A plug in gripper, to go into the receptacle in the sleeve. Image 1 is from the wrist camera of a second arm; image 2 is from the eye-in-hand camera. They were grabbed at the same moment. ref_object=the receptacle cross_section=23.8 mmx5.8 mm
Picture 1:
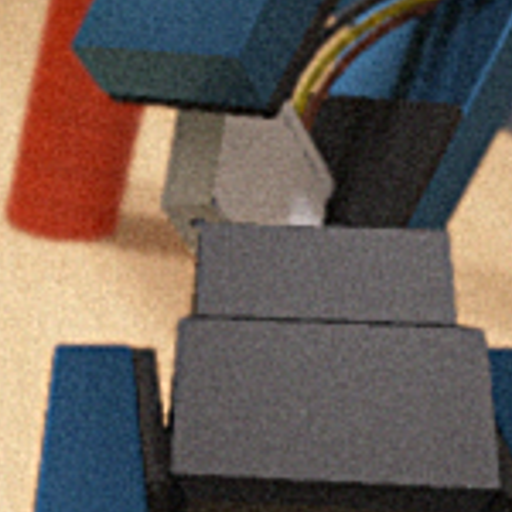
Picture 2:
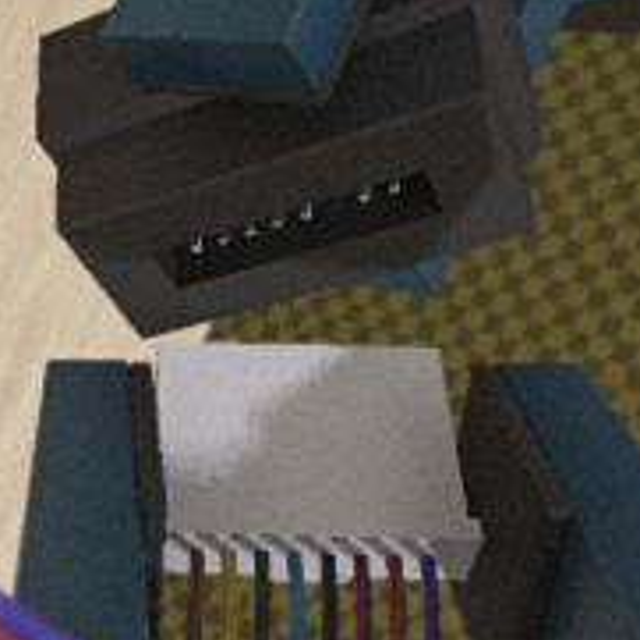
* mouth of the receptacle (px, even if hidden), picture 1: (291, 358)
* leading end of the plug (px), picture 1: (237, 279)
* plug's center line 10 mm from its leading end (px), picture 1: (250, 190)
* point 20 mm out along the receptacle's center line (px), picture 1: (290, 177)
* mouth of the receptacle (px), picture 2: (293, 233)
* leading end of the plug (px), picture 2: (293, 362)
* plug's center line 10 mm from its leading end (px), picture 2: (301, 456)
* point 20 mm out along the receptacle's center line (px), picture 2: (306, 435)
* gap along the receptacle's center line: 9.7 mm
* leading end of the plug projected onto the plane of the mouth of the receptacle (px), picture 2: (287, 270)
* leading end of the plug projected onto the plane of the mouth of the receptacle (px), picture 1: (236, 369)

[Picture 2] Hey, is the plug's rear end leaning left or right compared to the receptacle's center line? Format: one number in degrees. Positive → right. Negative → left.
1

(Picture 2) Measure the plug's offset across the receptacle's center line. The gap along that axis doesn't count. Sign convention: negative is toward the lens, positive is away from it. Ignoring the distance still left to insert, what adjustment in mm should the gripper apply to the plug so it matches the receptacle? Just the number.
-4.9

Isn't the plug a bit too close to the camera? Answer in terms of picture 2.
No

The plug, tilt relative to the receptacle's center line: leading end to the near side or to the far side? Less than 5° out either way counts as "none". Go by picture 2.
far side

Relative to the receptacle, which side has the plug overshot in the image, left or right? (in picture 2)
Left

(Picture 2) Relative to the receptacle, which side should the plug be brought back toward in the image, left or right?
Right

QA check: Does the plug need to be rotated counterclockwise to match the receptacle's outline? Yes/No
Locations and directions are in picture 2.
Yes

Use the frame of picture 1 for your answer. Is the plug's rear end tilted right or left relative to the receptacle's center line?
right

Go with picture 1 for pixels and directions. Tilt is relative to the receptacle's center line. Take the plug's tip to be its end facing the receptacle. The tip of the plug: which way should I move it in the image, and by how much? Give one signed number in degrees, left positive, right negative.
-6°
